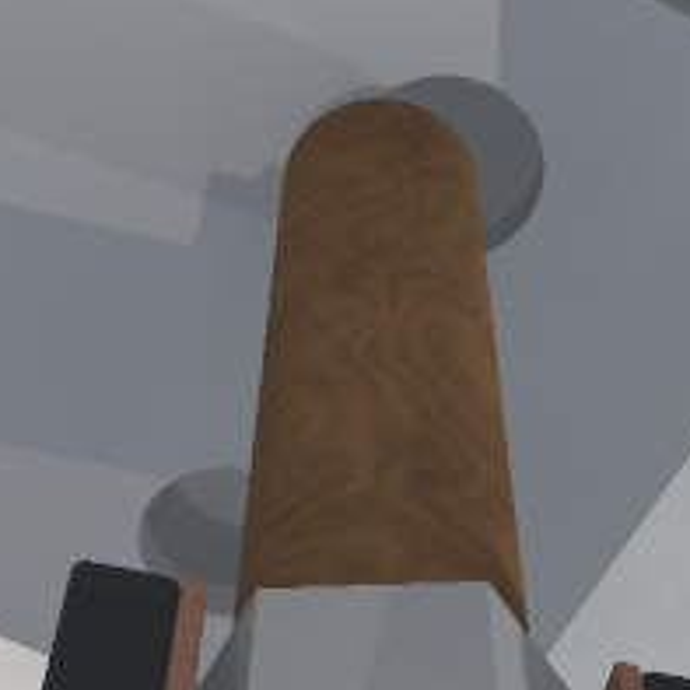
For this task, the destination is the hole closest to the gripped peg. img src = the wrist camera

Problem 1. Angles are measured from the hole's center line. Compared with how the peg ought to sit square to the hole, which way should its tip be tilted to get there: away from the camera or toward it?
Away from the camera
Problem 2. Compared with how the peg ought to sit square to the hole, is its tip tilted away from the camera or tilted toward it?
Toward it
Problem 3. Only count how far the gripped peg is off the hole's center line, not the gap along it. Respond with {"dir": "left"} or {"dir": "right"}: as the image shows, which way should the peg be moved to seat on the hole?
{"dir": "right"}
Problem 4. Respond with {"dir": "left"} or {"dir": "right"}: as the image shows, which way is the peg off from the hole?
{"dir": "left"}
